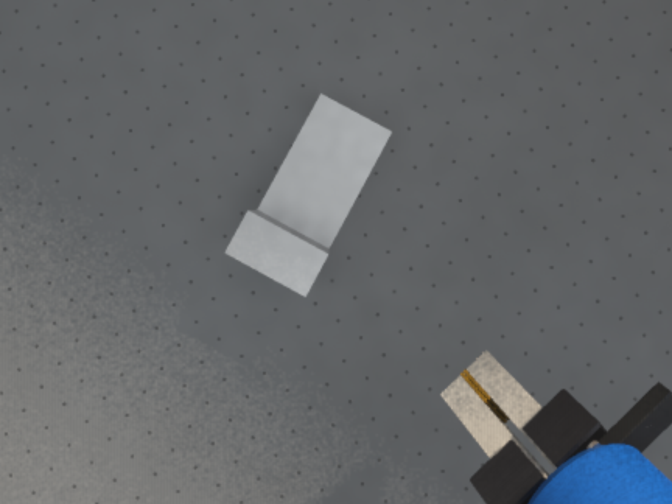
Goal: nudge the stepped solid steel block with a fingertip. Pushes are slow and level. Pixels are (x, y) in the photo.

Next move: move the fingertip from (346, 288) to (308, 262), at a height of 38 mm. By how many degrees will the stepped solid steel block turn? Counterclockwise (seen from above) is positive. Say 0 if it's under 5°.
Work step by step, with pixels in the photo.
In the photo, it goes mostly left.
The center of mass is at (299, 216).
The push's line passes below the center of mass.
Pushing left, below the center of mass, turns it clockwise.
Answer: -16
